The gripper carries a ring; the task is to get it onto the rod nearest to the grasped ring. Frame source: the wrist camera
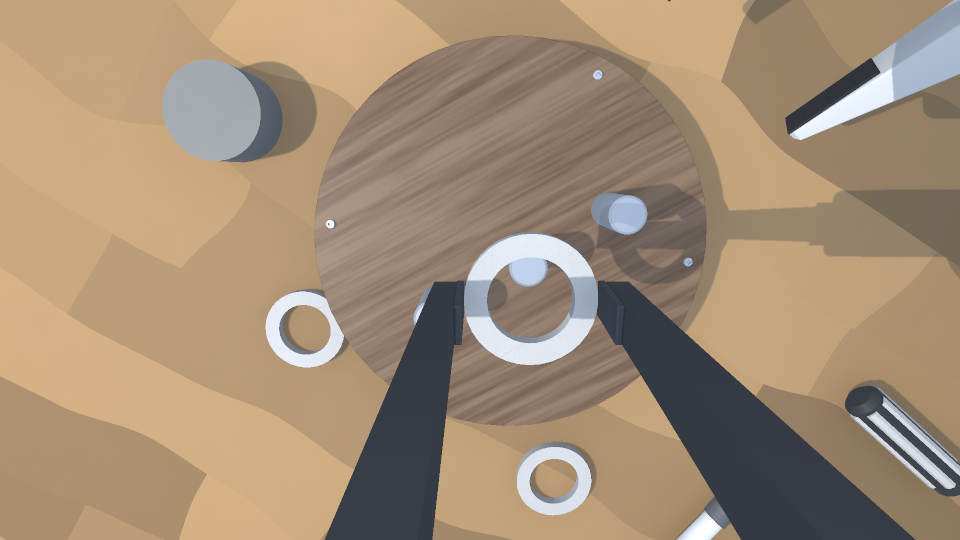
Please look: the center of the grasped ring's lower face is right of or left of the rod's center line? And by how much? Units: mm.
Left, 4.2 mm

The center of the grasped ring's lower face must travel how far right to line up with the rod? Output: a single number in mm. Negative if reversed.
4.2
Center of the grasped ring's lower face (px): [529, 296]
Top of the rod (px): [528, 268]
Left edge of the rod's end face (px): [511, 268]
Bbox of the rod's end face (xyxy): [511, 251, 545, 284]
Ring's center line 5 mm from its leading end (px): [530, 300]
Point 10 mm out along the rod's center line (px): [531, 272]
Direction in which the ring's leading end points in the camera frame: [0.00, -0.17, 0.98]
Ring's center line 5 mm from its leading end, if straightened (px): [530, 300]
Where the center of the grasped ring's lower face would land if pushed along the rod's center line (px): [518, 269]
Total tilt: 0°
